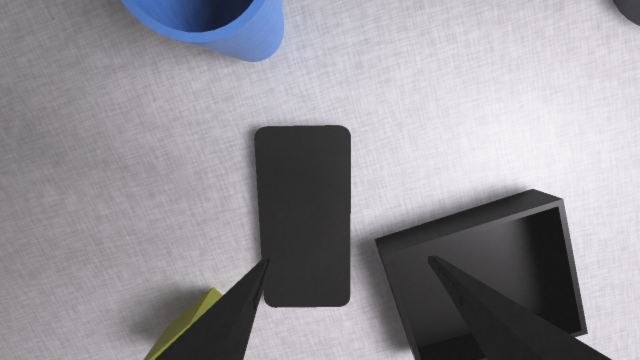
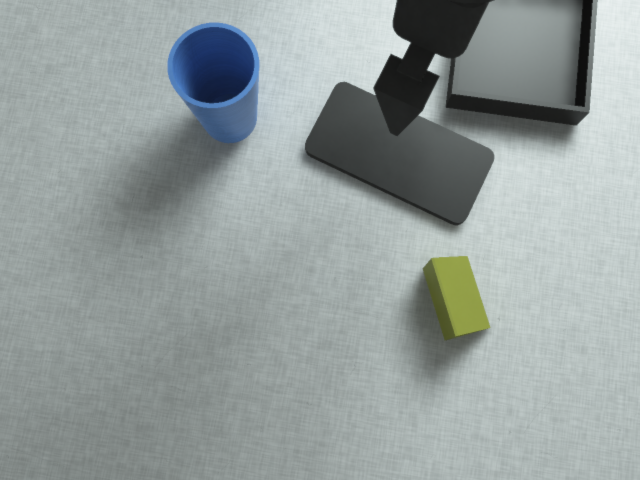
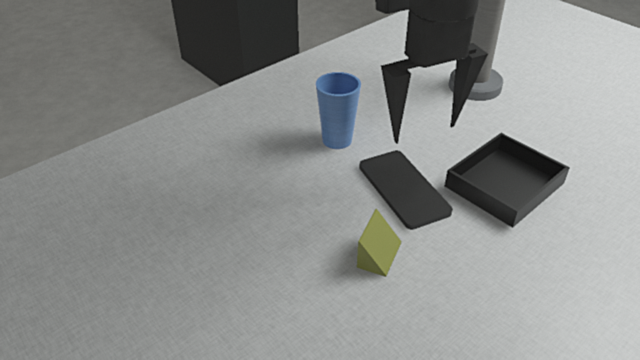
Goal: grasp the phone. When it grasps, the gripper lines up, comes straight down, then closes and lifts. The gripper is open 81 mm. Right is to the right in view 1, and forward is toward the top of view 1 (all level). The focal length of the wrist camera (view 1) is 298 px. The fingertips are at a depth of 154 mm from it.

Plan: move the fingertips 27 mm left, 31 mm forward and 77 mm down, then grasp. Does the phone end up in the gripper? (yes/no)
yes

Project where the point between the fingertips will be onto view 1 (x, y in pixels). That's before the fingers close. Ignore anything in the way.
[304, 173]
